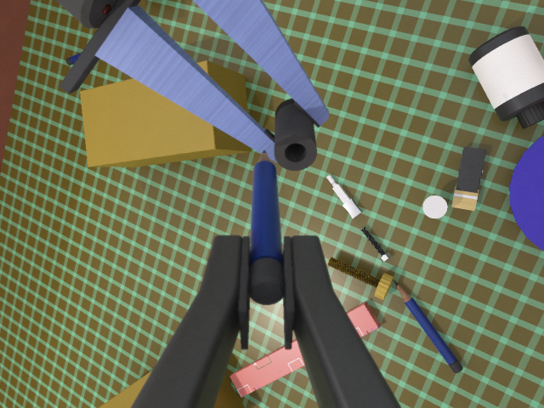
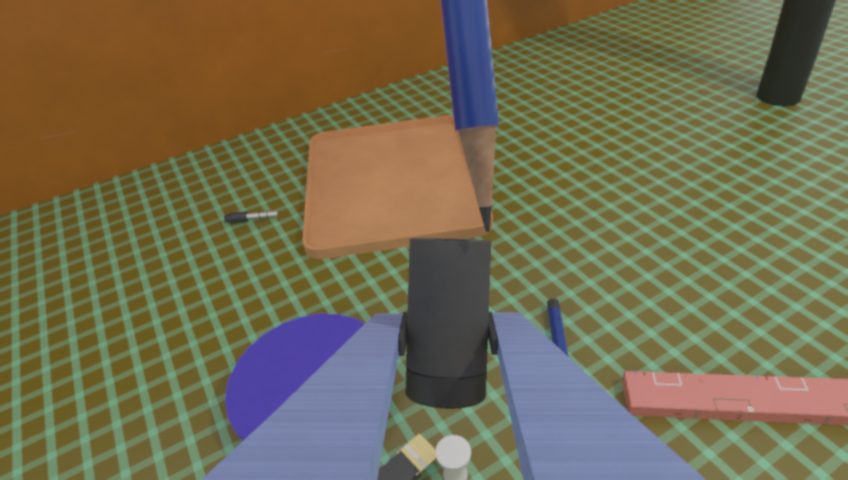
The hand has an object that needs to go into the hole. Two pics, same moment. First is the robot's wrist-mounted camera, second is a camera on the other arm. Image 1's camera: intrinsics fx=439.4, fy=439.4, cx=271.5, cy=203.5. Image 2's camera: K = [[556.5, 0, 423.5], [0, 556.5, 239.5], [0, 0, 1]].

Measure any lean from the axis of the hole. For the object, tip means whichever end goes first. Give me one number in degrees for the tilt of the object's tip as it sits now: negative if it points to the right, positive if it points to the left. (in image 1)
+2°
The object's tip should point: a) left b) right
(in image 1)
b
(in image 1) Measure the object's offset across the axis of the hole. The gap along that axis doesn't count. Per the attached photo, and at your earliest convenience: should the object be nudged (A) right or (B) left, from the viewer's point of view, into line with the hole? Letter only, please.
A
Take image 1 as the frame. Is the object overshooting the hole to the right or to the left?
left
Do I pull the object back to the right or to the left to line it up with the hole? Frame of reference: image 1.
right
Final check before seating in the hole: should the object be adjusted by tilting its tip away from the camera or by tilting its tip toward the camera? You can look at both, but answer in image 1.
It should be adjusted by tilting its tip 9° toward the camera.
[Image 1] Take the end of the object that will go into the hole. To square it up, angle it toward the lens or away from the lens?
Toward the lens
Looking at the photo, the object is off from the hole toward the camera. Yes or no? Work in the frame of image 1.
Yes
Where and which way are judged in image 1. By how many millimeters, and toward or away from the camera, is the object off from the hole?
2 mm toward the camera.
